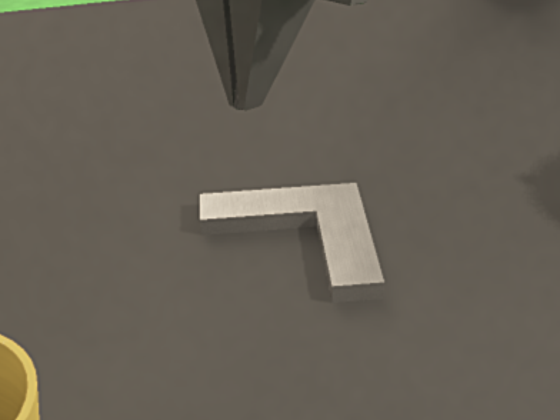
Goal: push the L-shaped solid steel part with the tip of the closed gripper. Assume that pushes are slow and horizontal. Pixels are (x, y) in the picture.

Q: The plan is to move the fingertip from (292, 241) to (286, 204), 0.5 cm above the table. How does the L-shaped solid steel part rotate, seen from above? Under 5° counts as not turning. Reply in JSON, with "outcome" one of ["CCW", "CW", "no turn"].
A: {"outcome": "CW"}
